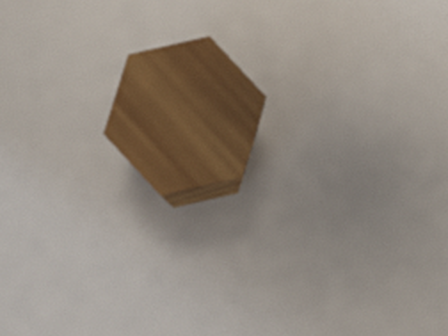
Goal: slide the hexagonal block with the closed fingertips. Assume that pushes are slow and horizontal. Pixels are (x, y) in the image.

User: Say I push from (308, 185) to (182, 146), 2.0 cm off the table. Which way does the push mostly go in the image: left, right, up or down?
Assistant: left

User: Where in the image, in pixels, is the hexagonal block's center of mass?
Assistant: (189, 131)

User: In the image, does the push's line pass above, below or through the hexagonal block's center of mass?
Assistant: Below it

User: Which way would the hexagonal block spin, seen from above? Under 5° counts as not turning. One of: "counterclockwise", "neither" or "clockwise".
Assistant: clockwise
